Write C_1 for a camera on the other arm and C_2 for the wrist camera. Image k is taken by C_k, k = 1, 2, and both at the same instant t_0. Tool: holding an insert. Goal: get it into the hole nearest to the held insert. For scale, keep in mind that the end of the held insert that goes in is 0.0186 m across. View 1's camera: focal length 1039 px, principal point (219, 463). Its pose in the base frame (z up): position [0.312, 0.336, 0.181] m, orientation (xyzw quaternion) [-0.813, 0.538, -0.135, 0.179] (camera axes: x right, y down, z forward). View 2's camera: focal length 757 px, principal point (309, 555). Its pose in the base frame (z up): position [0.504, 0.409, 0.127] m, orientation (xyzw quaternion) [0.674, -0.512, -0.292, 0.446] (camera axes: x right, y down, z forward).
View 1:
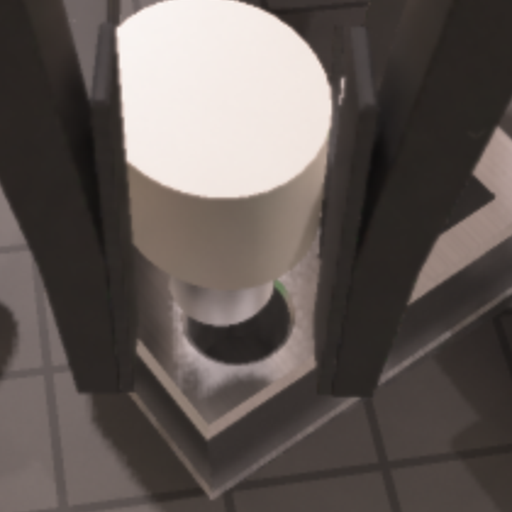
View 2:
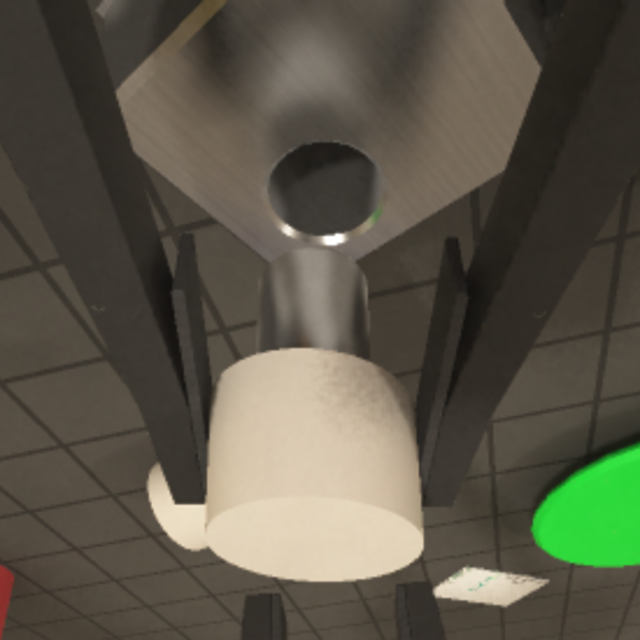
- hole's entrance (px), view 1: (238, 315)
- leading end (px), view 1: (221, 281)
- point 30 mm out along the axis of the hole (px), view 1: (234, 220)
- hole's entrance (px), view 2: (325, 196)
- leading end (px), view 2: (312, 285)
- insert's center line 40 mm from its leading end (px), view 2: (315, 497)
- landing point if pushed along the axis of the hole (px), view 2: (312, 211)
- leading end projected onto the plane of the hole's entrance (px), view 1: (225, 329)

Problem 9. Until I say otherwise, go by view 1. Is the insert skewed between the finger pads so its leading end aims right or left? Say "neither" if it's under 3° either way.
neither

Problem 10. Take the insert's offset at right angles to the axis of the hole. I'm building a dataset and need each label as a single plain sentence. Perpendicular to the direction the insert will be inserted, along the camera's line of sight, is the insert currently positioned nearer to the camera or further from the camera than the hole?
It is positioned nearer to the camera.

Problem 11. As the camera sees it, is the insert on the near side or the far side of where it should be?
the near side

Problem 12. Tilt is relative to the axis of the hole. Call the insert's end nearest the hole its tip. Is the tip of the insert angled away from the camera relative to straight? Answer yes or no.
yes

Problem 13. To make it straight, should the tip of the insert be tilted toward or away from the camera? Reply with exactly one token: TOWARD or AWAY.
TOWARD
